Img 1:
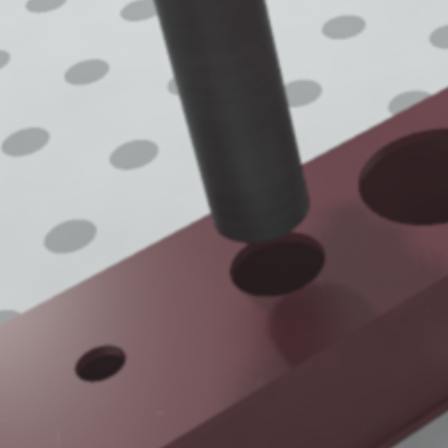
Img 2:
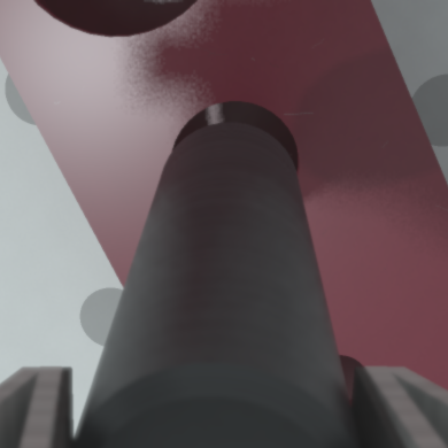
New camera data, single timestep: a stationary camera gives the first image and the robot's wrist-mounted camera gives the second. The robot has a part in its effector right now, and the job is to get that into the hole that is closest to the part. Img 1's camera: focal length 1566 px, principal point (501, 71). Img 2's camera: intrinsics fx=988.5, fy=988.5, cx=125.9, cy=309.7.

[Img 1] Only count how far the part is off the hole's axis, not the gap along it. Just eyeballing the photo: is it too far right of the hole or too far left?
It's too far left.
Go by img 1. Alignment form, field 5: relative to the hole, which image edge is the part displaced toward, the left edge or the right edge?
Left edge
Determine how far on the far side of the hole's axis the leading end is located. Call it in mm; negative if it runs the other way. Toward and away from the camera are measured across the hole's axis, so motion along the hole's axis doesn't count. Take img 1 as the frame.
1.0
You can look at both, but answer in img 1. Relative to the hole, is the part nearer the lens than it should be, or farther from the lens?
Farther
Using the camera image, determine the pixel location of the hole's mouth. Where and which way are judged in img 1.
(277, 263)
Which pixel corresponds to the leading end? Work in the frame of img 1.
(263, 216)
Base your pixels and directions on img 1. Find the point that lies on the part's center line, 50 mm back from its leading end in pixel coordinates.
(224, 58)
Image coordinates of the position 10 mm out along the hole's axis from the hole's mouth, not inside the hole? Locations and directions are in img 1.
(270, 235)
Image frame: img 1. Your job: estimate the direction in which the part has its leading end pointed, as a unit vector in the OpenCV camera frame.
[0.10, 0.82, 0.56]
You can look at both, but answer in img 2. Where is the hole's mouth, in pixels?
(234, 165)
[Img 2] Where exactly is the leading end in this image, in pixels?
(228, 189)
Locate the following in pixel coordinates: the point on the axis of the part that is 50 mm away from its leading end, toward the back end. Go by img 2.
(224, 275)
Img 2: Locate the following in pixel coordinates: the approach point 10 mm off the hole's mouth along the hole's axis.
(233, 177)
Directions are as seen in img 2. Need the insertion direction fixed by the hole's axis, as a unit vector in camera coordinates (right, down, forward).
[0.11, -0.35, 0.93]
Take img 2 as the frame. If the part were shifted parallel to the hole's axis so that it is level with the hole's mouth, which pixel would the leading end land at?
(229, 170)
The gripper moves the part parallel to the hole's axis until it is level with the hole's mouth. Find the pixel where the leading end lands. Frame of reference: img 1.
(274, 262)
